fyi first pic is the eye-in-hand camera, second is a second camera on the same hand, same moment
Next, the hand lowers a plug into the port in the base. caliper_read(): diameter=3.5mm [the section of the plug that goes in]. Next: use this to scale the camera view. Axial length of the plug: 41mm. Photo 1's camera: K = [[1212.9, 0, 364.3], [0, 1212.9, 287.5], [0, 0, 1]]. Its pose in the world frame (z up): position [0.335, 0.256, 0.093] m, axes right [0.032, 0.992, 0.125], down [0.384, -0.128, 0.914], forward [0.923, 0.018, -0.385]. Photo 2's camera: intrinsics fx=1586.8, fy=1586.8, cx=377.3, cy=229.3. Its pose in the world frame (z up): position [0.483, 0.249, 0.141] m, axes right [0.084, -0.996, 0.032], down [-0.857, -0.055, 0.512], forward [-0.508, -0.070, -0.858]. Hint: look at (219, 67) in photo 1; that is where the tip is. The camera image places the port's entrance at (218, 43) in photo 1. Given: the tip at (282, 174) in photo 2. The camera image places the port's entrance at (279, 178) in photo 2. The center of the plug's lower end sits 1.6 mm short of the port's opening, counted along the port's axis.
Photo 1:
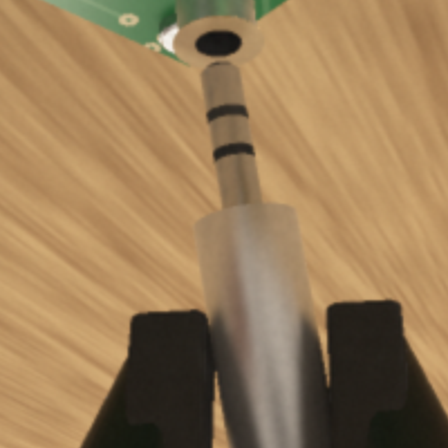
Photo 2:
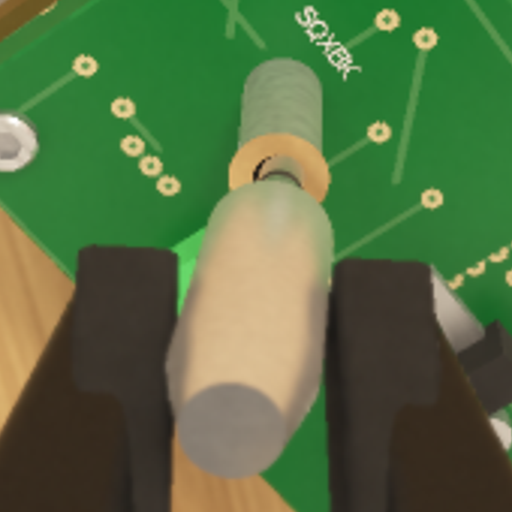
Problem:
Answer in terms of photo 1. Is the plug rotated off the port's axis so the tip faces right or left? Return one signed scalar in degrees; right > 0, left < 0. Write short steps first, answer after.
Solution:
Tip at (219, 67)
30 mm back along its center line: (277, 408)
If it were straight, that would be at (249, 397)
The difference has a component of 26.6 px right
At about 12.77 px/mm, that's 26.6 / 12.77 = 2.1 mm
Its back end leans asin(2.1 / 30) = 4° that way, so its tip points left
So: -4

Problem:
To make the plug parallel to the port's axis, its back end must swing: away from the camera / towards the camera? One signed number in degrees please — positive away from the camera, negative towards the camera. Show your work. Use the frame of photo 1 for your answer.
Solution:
If it were straight, the plug would be seen about 56° from end-on
It's seen about 66° from end-on
Its back end leans 66 - 56 = 10° away from the camera, so its tip points towards the camera
So: -10

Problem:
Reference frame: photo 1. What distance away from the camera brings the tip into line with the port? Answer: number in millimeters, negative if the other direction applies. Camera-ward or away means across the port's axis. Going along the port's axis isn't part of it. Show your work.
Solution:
Photo 1: tip at (219, 67), port at (218, 43)
Photo 2: tip at (282, 174), port at (279, 178)
Let g be the gap along the axis, d the offset away from photo 1's camera, and s the offset to the right in photo 1
s ≈ -0.2 mm
In photo 1 it looks 2.0 mm out along the axis: 0.82 g + 0.57 d = 2.0
In photo 2 it looks -0.3 mm out along the axis: 0.48 g - 0.87 d - 0.09 s = -0.3
Solving: g = 1.6 mm, d = 1.2 mm
So: -1.2
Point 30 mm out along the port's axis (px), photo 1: (249, 372)
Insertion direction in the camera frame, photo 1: [-0.13, -0.91, 0.39]
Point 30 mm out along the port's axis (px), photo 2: (268, 412)
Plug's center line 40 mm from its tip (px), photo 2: (234, 418)
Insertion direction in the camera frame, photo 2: [-0.03, -0.51, 0.86]
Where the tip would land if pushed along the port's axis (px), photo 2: (283, 164)
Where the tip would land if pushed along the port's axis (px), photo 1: (217, 51)
